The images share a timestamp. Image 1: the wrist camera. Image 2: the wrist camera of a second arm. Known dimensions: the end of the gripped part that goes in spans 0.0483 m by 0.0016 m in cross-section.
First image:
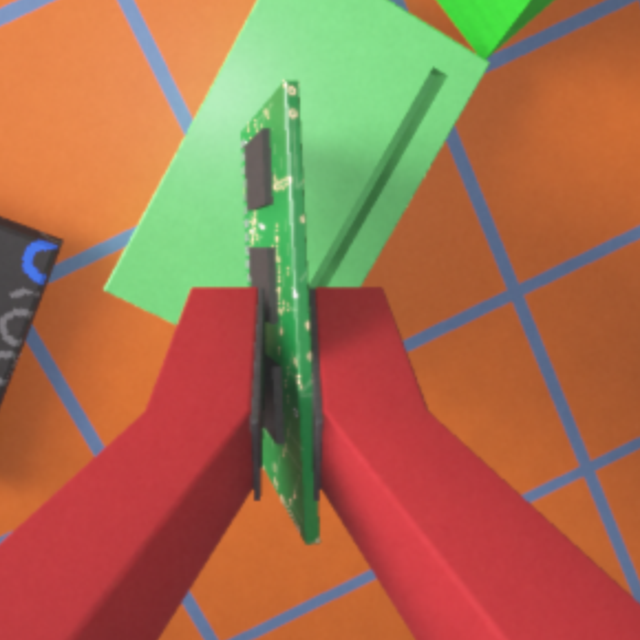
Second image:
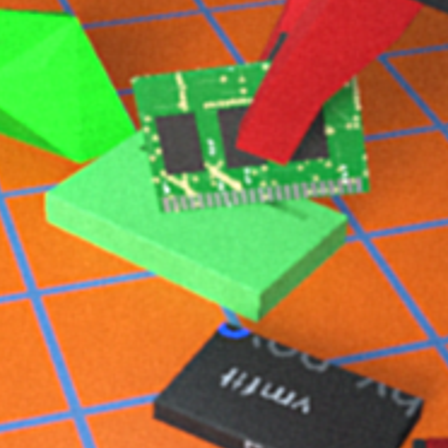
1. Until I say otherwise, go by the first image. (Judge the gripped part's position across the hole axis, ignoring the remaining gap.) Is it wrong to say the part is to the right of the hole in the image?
Yes
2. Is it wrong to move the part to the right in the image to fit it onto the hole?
No
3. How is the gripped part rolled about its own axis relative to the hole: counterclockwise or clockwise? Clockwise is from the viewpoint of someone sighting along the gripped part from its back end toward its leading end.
Counterclockwise
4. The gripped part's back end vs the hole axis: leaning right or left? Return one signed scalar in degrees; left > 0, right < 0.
-6
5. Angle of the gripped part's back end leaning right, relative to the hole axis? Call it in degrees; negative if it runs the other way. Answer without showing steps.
+6
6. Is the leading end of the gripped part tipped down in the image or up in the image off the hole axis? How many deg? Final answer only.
Down, 13°
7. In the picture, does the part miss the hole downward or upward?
It misses downward in the picture.
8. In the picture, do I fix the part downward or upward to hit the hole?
Fix it upward in the picture.
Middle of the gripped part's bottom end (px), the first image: x=252, y=290
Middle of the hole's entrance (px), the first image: x=363, y=206
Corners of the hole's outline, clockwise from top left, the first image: x=432, y=66, x=448, y=75, x=297, y=339, x=282, y=331
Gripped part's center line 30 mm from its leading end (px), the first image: x=295, y=307
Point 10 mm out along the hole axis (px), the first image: x=377, y=217
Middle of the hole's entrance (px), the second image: x=221, y=180
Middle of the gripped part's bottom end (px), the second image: x=263, y=201
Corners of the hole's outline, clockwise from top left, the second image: x=137, y=148, x=145, y=143, x=311, y=214, x=304, y=220
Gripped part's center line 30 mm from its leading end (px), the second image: x=242, y=80
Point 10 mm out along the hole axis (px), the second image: x=223, y=145
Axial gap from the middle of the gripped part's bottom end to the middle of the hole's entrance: 8.0 mm
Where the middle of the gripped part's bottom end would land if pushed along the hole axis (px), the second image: x=261, y=229
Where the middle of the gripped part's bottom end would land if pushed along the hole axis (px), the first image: x=249, y=276
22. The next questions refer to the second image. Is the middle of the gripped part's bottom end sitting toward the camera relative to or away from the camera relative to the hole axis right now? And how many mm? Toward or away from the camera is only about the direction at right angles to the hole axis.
Toward, 19.4 mm
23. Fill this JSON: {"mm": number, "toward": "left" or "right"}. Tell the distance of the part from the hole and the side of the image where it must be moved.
{"mm": 10.2, "toward": "left"}
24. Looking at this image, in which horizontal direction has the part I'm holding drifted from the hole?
To the right.
